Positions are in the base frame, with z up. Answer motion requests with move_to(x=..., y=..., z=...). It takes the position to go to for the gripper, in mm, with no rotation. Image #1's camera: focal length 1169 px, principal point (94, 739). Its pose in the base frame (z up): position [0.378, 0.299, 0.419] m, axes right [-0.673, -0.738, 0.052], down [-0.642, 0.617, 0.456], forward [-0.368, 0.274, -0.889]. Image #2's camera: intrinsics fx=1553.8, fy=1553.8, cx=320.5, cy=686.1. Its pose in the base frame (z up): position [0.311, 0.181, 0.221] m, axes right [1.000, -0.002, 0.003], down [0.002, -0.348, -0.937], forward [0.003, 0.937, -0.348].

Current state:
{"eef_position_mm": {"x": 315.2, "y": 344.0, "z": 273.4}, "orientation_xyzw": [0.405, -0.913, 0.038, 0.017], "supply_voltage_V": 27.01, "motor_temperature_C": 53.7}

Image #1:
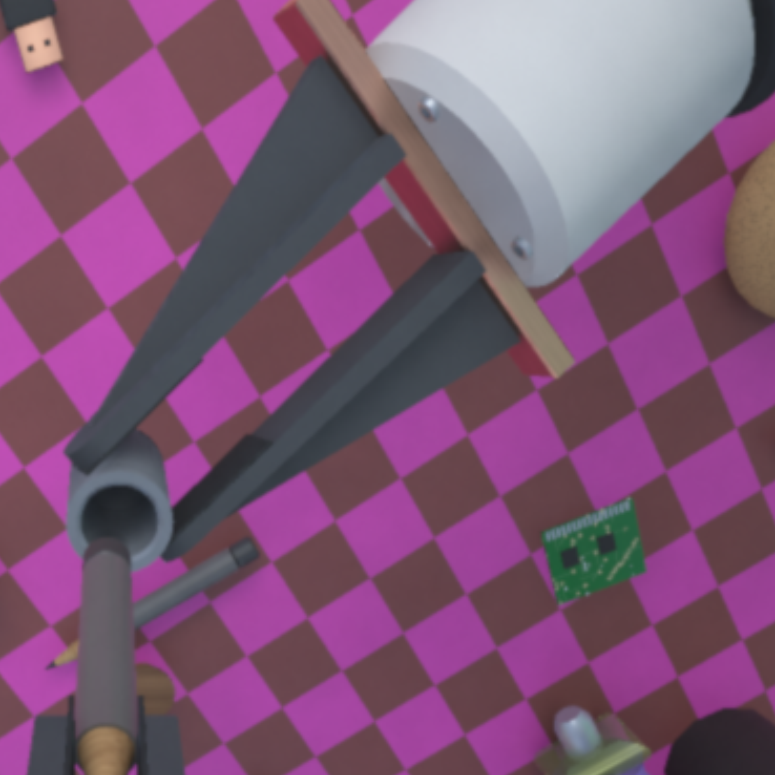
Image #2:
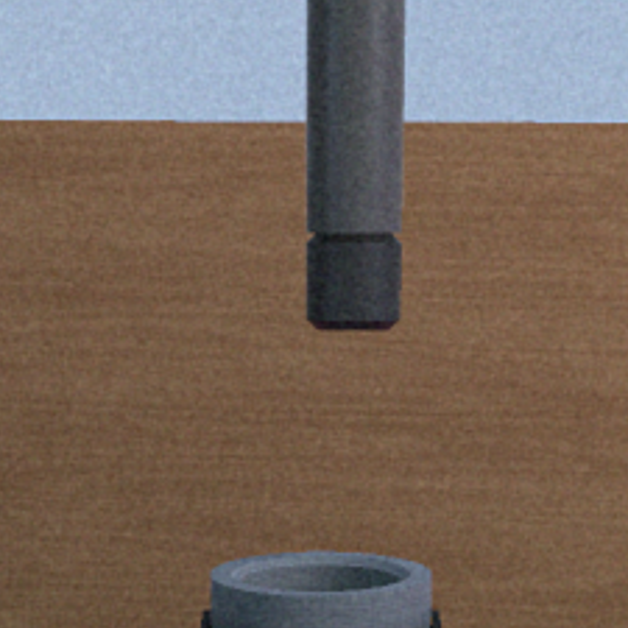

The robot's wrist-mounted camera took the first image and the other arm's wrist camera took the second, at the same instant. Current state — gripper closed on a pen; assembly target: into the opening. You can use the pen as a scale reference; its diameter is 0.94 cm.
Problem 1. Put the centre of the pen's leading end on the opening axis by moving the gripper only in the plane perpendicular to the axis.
move_to(x=311.9, y=343.2, z=273.5)
